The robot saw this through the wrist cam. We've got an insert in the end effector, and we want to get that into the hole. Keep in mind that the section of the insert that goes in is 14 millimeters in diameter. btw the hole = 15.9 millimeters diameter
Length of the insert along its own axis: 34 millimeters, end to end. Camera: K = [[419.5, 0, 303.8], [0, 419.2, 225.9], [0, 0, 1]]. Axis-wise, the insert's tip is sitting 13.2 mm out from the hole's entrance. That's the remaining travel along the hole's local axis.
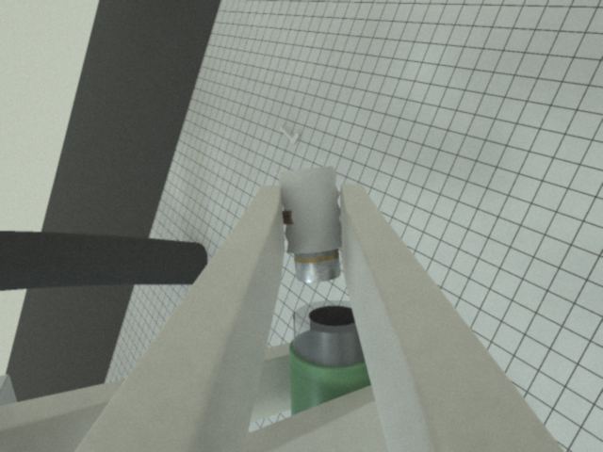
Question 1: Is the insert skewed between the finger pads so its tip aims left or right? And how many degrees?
Right, 5 deg
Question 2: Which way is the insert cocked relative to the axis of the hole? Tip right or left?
Right
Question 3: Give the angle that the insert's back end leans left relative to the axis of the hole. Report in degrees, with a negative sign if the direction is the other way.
+6
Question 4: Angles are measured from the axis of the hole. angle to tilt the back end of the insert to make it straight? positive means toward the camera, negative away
+5°
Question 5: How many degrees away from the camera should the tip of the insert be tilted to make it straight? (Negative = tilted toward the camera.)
5°
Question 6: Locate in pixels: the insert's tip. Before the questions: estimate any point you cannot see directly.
(318, 277)
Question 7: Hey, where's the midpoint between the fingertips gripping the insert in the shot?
(311, 218)
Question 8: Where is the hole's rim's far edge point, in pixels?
(334, 305)
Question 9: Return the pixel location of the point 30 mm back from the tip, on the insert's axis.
(308, 181)
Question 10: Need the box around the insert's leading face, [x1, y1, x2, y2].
[297, 272, 340, 282]
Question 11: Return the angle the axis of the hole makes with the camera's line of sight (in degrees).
67 deg
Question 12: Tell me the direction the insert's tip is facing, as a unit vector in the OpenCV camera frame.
[0.11, 0.99, 0.09]
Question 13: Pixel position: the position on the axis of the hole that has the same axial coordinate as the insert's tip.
(334, 275)
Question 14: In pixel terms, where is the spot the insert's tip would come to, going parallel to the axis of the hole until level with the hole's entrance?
(319, 316)
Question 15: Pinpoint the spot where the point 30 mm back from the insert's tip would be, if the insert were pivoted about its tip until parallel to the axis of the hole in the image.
(317, 180)
